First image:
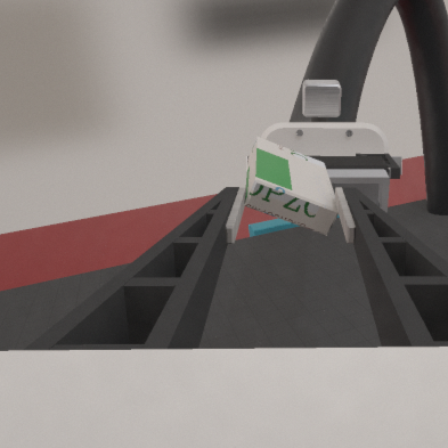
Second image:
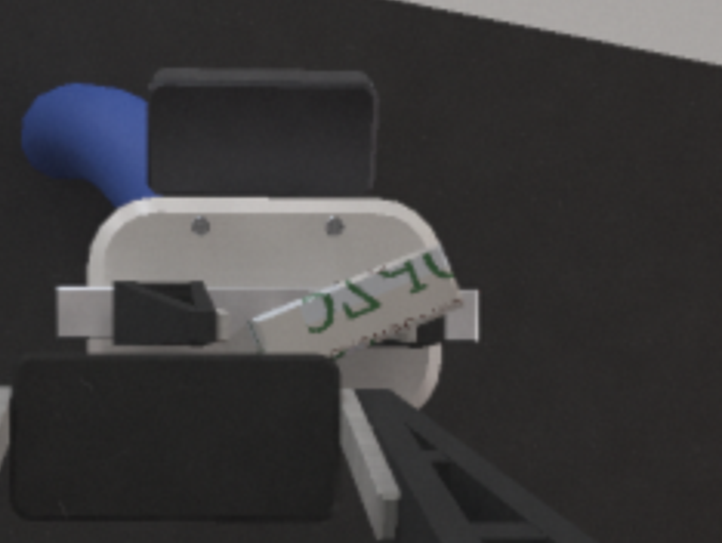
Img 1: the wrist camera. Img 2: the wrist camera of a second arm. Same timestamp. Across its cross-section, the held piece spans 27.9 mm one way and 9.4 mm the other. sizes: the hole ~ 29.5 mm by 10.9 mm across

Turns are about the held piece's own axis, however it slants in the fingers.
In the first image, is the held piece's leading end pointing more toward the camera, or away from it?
Away
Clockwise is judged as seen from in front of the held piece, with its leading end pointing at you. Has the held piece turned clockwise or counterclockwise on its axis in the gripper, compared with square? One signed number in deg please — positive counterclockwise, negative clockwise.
+23
